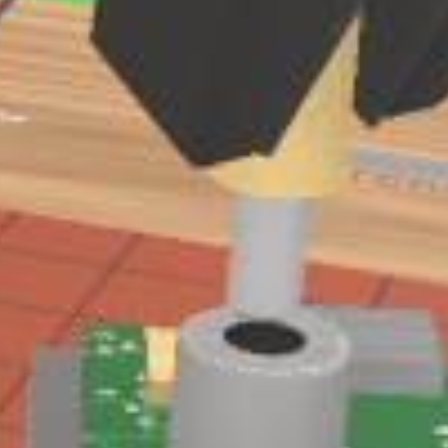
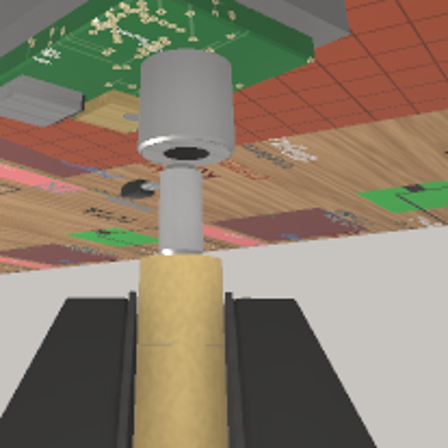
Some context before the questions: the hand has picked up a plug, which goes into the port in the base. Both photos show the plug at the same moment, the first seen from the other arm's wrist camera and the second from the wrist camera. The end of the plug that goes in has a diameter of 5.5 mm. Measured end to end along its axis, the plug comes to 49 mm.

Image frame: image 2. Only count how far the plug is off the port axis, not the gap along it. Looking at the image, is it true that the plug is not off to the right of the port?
Yes
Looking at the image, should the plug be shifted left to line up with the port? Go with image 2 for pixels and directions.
No
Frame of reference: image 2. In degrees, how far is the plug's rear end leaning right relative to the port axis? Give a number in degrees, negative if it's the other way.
0
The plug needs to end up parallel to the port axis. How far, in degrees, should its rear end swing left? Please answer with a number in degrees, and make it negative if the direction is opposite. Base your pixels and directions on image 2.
0
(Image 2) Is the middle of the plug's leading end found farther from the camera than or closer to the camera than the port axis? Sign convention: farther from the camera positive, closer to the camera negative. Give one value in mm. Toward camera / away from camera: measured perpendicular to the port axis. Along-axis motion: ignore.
1.2
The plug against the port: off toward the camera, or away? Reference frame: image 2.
away
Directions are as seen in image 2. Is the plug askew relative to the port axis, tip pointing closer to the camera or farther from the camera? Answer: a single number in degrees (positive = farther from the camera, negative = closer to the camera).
0
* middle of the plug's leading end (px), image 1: [261, 313]
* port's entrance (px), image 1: [265, 338]
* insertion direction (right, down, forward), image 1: [-0.09, 0.95, 0.29]
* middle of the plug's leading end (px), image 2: [180, 167]
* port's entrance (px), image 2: [186, 153]
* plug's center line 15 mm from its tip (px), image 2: [180, 298]
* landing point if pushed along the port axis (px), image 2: [180, 156]
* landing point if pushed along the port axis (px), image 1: [260, 330]
